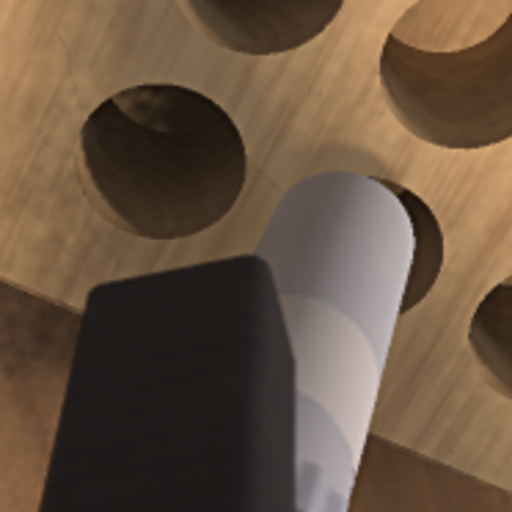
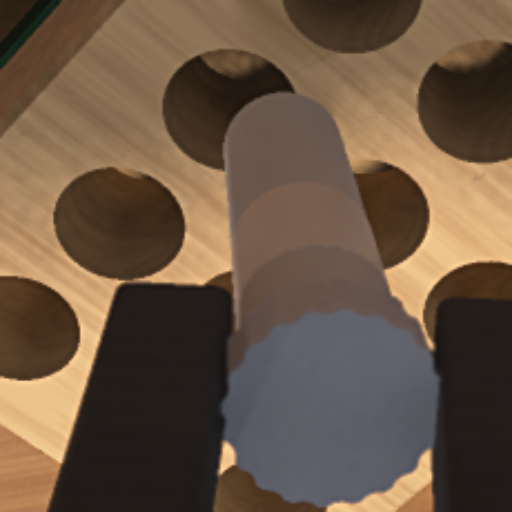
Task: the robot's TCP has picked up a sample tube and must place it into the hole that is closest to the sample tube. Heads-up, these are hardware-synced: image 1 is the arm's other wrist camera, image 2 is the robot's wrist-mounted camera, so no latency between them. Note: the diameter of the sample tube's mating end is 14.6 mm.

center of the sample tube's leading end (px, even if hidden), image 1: (342,236)
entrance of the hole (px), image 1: (360,252)
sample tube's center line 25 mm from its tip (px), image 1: (302,343)
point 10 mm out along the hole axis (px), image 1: (364,297)
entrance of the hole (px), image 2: (231,111)
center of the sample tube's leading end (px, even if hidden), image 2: (282,145)
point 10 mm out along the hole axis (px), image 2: (223,147)
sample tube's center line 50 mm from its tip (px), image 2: (319,334)
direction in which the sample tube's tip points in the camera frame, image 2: [-0.13, -0.32, 0.94]
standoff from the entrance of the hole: 10.0 mm
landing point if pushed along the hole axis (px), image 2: (287,109)
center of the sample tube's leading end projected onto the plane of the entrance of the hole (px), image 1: (339,193)
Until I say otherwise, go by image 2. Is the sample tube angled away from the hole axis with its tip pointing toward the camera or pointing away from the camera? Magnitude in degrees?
away, 9°
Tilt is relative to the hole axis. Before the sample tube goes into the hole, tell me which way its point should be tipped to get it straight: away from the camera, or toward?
Toward
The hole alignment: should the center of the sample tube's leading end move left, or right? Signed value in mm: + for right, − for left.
-7.2
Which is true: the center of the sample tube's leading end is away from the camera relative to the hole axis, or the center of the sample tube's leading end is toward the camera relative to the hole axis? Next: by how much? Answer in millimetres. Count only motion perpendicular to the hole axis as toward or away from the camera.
toward, 1.7 mm
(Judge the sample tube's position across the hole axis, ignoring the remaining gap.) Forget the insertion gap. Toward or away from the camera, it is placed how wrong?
Too much toward the camera
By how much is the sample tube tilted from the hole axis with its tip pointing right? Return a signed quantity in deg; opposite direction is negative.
-6
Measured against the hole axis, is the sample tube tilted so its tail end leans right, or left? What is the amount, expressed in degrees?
right, 6°
